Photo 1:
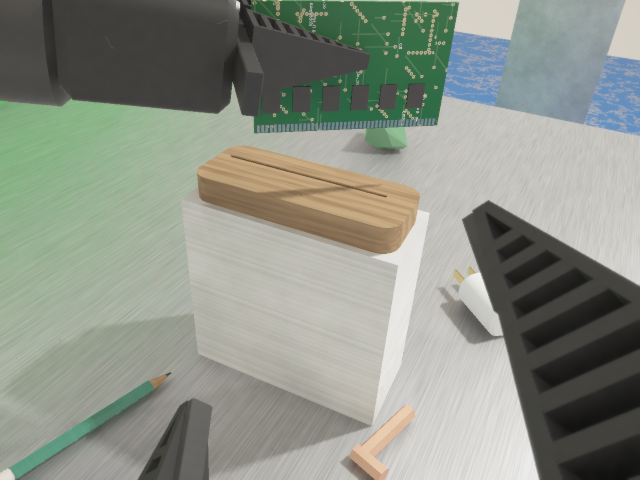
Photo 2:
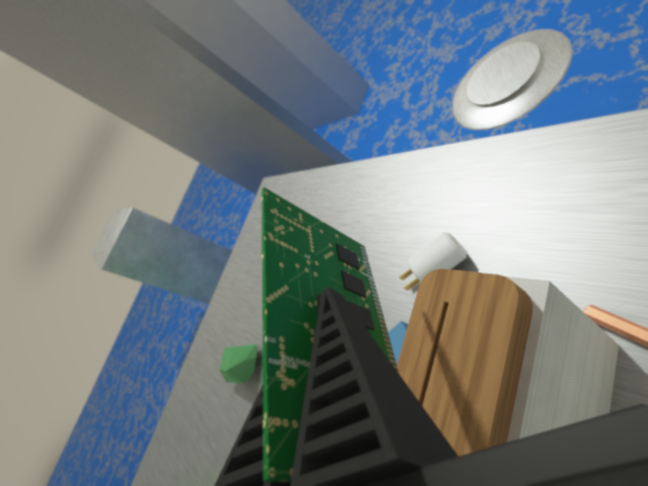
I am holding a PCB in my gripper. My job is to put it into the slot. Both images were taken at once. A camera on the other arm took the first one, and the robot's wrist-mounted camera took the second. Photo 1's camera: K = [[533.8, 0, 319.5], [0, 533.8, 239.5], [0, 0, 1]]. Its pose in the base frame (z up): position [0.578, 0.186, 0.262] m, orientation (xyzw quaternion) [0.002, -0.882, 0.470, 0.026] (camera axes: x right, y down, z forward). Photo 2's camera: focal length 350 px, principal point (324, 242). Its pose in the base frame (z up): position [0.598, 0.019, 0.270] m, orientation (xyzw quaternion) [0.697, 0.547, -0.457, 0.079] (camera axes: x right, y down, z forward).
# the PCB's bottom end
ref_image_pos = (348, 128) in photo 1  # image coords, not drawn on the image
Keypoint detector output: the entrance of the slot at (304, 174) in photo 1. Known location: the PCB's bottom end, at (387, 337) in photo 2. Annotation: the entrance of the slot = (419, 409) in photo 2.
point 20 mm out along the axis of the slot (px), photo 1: (305, 139)
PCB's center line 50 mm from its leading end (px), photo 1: (357, 20)
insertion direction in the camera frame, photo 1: [-0.05, 0.83, 0.56]
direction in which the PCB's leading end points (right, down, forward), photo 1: [-0.05, 0.83, 0.56]
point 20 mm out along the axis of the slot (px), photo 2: (389, 402)
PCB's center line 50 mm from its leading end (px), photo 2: (285, 298)
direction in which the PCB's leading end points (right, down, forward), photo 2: [0.72, 0.39, 0.57]
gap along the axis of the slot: 0.0307 m
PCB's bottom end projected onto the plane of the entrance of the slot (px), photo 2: (431, 354)
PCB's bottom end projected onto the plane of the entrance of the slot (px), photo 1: (344, 184)

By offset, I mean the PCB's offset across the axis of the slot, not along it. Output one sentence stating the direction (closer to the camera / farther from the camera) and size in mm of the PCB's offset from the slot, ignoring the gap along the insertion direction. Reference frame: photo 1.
The PCB is 8.5 mm closer to the camera.

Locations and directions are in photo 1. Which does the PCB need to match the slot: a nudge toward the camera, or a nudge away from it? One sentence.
It needs a nudge away from the camera.

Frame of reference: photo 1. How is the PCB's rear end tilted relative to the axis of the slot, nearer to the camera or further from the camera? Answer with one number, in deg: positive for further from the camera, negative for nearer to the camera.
0.0

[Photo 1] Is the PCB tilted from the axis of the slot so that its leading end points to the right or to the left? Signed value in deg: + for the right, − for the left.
0.0

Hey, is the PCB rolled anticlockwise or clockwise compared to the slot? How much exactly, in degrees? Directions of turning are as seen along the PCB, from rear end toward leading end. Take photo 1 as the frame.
anticlockwise, 38.1 degrees

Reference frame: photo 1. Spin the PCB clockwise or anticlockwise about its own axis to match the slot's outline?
clockwise
